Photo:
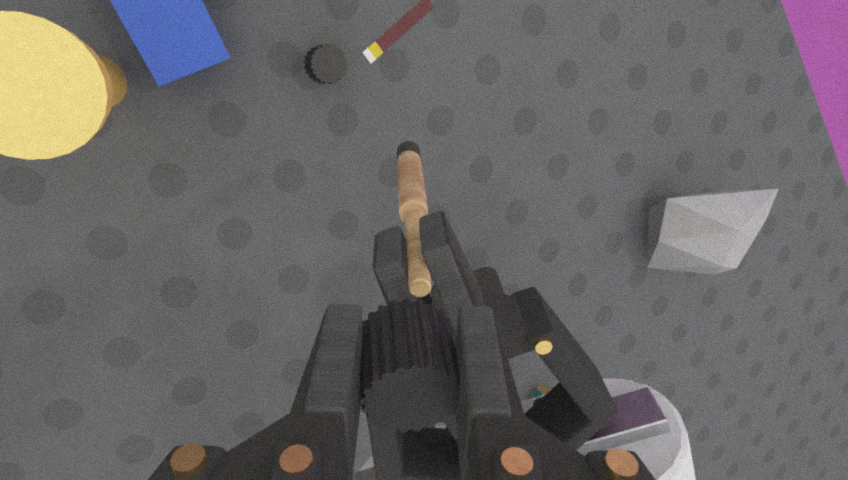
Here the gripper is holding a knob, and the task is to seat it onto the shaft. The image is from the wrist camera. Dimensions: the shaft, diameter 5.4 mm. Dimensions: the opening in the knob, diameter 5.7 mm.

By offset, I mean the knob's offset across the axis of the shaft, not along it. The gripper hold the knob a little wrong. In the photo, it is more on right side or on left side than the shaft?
Left side

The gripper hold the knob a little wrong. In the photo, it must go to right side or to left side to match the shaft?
Right side

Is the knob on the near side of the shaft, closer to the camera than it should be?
No

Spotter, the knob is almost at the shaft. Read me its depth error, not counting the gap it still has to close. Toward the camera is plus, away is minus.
-2.6 mm

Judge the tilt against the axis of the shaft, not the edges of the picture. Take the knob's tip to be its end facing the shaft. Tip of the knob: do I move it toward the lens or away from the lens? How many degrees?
Away from the lens, 7°
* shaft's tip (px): (420, 288)
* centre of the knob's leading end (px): (405, 332)
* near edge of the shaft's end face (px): (419, 280)
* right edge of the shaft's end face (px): (429, 288)
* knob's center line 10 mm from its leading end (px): (409, 368)
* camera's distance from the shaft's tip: 12.7 cm
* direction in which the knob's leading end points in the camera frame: [-0.11, -0.58, 0.80]
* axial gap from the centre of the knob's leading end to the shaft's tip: 12.7 mm
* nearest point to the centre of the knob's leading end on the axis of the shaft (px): (423, 322)
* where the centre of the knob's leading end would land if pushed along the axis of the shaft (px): (403, 298)
